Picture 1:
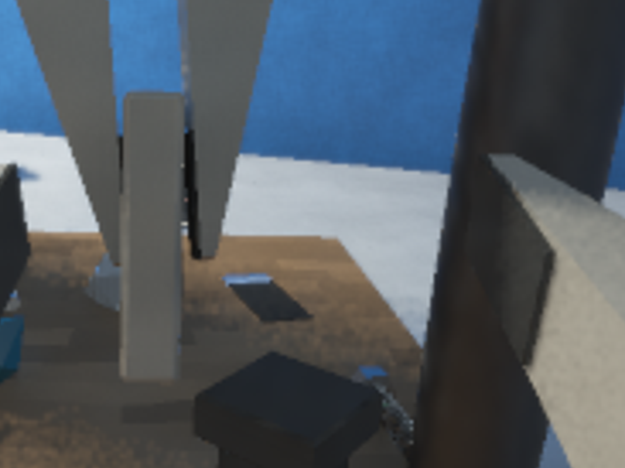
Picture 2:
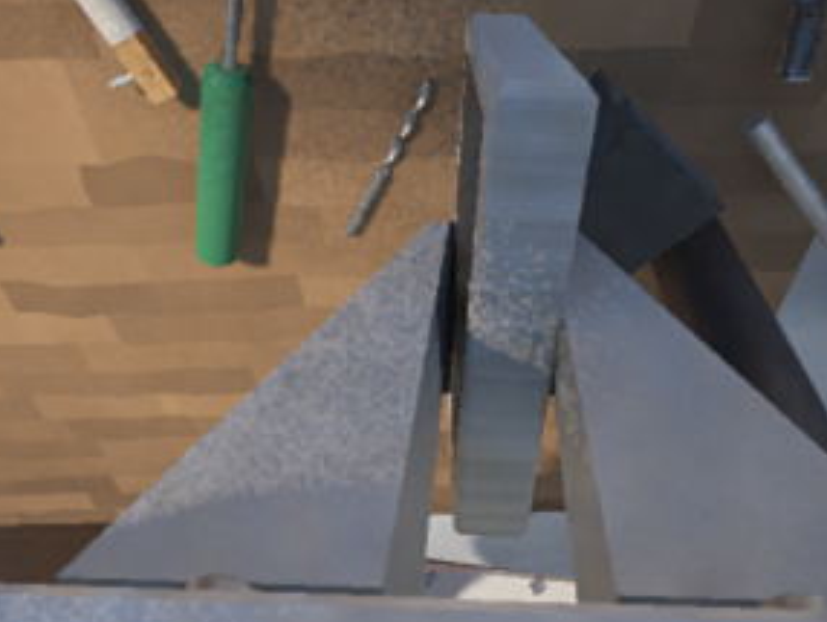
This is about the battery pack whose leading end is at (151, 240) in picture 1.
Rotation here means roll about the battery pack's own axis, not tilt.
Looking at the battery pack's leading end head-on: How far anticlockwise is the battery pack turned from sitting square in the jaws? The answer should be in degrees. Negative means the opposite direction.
-5

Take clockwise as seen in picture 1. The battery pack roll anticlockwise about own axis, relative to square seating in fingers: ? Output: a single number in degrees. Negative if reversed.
-5

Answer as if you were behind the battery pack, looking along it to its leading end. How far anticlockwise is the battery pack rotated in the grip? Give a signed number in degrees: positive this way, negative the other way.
5
